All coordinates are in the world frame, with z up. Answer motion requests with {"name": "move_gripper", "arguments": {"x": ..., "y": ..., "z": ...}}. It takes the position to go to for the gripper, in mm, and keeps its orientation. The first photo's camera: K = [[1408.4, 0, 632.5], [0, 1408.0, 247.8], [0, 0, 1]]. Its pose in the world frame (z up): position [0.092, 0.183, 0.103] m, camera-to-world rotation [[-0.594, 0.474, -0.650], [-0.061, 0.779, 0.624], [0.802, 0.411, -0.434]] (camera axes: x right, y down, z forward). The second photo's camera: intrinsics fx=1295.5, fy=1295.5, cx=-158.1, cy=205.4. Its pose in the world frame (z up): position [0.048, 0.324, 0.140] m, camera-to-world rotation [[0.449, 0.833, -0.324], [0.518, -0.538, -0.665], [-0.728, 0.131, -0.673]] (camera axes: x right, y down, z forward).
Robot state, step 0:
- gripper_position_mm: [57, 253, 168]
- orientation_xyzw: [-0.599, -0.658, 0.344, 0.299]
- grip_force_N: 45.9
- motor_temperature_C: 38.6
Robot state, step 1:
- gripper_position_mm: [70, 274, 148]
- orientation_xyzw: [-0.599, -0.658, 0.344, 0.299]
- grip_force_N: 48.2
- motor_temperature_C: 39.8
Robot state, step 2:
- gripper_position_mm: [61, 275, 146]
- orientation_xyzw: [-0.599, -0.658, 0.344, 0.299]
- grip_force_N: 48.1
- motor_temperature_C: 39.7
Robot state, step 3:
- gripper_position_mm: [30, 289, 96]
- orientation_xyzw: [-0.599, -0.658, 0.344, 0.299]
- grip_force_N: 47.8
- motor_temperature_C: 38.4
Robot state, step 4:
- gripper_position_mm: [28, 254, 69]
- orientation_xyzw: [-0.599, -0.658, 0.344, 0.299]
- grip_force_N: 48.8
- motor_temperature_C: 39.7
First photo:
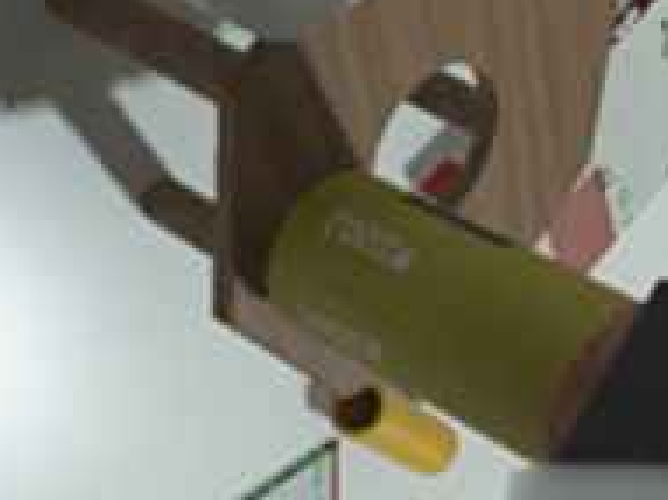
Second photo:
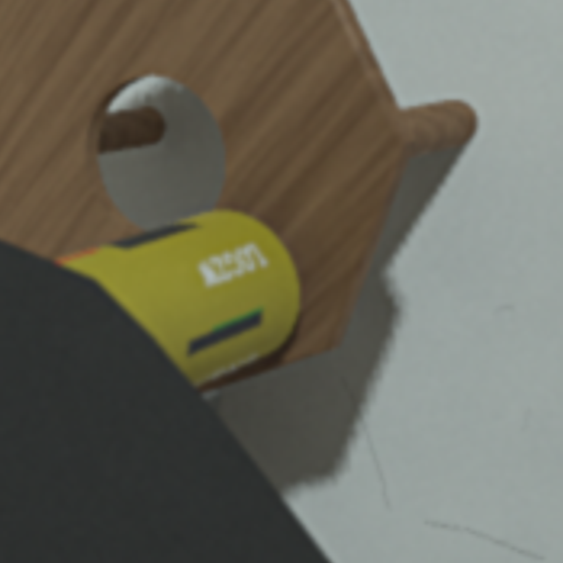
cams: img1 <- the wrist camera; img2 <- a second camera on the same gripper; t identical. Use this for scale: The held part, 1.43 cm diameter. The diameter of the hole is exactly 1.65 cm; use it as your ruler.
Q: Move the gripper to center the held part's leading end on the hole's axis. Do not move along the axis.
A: {"name": "move_gripper", "arguments": {"x": 13, "y": 253, "z": 69}}
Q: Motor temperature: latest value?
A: 39.7 C
